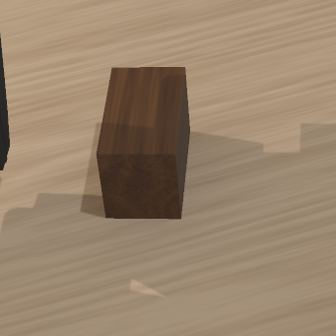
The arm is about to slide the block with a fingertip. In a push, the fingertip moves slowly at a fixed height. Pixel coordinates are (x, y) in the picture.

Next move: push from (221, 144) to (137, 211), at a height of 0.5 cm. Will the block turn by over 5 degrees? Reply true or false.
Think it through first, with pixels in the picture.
In the picture, it goes mostly left.
The center of mass is at (145, 141). Projected to the push's height, it's at (148, 164).
The push's line passes below the center of mass.
Pushing left, below the center of mass, turns it clockwise.
Answer: true
